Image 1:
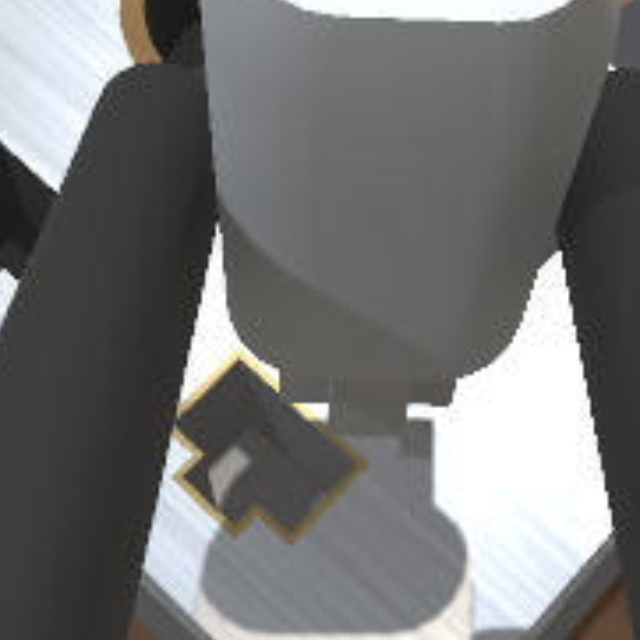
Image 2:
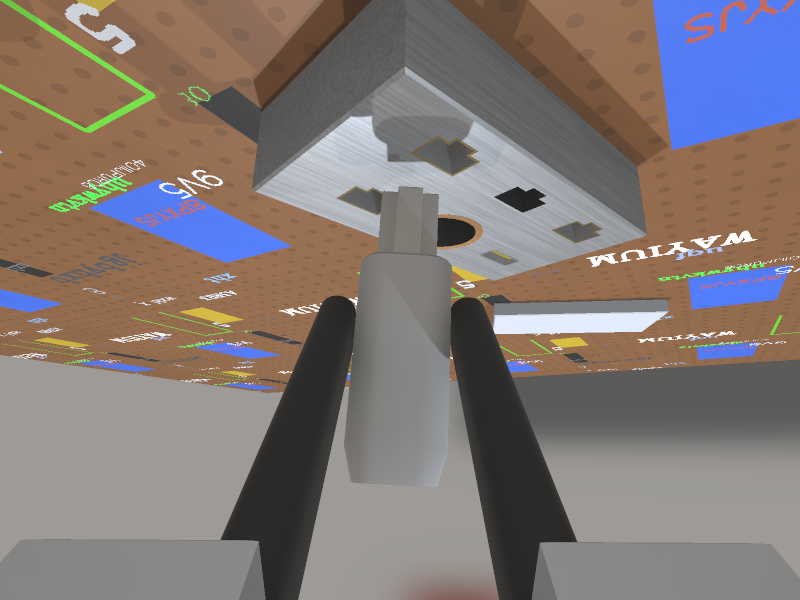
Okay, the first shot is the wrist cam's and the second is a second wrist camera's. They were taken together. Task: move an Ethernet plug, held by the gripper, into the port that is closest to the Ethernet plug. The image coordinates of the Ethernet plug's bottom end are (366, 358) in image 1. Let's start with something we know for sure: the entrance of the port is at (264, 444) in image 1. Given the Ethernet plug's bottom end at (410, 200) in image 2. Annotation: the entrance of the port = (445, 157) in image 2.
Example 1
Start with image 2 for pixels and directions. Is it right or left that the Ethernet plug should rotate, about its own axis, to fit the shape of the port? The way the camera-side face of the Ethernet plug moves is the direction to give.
right
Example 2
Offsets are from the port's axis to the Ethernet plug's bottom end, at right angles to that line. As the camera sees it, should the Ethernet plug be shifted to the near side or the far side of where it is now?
the near side
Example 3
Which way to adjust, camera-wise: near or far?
Near.
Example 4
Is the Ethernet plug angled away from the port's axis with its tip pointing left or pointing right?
right
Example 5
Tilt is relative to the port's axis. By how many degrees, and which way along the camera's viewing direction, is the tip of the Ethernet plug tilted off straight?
2.3° away from the camera
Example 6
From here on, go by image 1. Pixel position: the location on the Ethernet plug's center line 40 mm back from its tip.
(398, 88)
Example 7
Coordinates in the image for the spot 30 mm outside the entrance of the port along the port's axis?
(237, 274)
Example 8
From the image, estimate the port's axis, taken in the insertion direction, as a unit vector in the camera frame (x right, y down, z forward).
[-0.02, 0.51, 0.86]
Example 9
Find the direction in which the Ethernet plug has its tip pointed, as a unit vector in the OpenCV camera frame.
[-0.06, 0.48, 0.87]
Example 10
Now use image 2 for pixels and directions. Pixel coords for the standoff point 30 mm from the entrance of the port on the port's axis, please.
(447, 292)
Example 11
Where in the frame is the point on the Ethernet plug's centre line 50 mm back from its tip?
(395, 447)
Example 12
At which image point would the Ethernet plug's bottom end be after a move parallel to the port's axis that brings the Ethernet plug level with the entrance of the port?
(410, 165)
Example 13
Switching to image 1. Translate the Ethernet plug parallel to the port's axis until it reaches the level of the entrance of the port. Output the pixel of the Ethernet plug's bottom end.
(365, 400)
